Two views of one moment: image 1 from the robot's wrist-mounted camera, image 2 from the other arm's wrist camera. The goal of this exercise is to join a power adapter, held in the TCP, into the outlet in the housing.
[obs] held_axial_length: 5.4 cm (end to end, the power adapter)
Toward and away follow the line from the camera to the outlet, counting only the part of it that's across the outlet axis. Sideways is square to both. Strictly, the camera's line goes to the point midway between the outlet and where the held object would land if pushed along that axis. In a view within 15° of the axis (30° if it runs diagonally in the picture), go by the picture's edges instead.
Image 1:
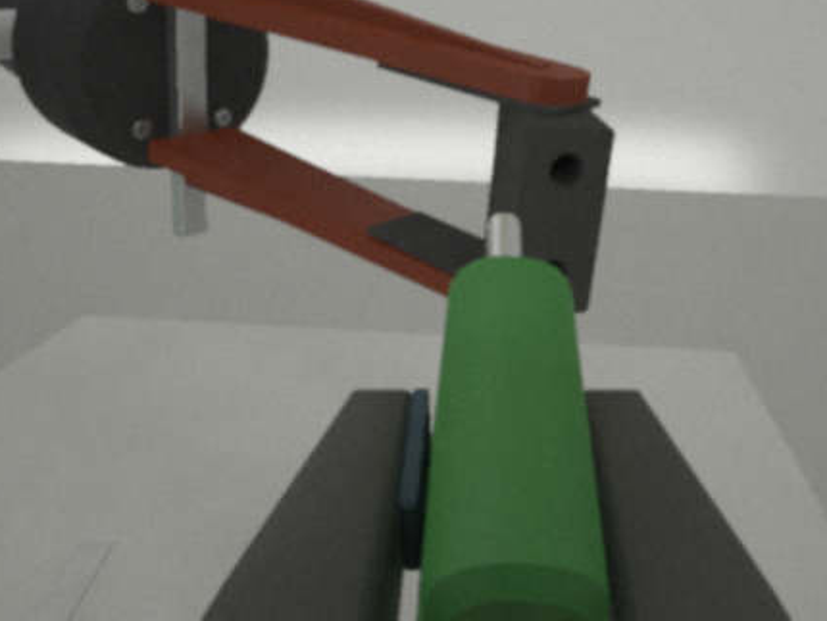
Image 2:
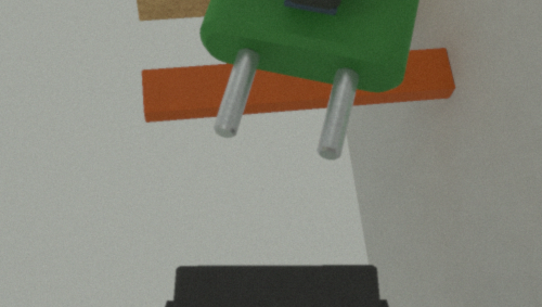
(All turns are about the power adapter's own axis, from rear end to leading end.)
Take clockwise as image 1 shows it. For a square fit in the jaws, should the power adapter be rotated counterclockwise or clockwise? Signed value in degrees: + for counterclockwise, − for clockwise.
7
